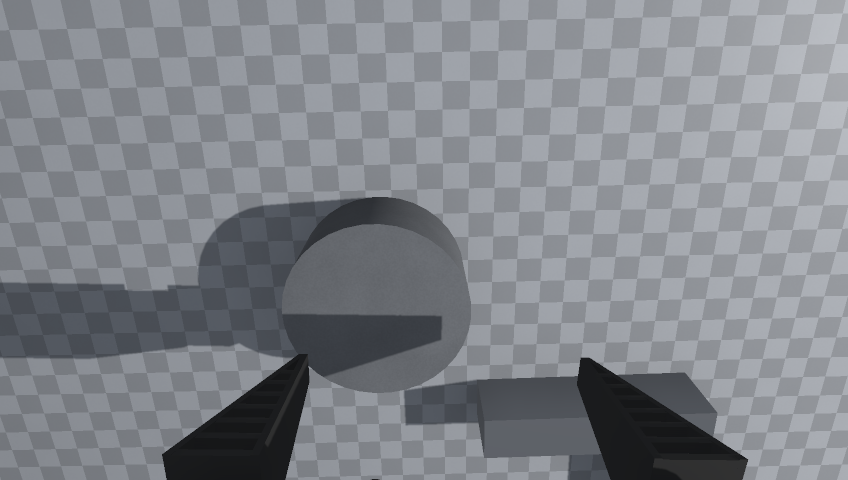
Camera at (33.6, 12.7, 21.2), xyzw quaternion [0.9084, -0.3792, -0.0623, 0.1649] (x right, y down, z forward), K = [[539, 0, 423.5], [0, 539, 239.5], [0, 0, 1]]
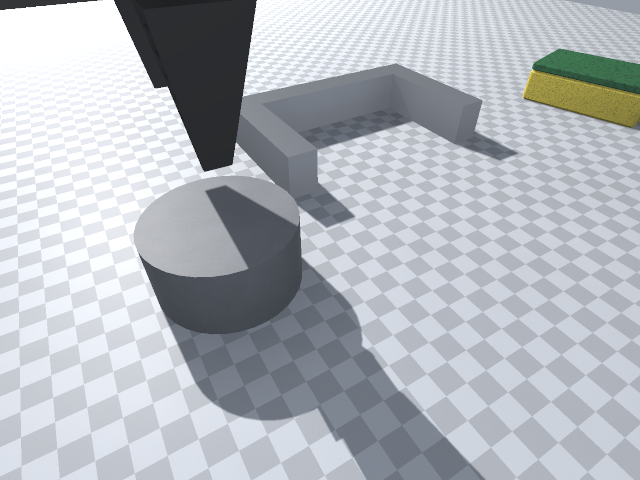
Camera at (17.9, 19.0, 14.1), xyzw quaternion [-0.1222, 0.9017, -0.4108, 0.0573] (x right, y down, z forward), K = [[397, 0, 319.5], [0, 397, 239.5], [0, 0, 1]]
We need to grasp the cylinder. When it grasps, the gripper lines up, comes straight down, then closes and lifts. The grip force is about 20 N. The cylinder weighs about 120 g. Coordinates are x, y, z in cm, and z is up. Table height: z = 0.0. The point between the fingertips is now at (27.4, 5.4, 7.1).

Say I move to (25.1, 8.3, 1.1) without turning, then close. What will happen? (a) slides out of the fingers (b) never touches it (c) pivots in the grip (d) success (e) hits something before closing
e

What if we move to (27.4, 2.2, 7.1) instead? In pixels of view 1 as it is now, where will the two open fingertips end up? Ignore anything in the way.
(385, 428) and (642, 430)

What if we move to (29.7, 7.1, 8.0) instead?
(312, 297) and (615, 301)

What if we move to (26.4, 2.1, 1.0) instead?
(378, 346) and (569, 348)
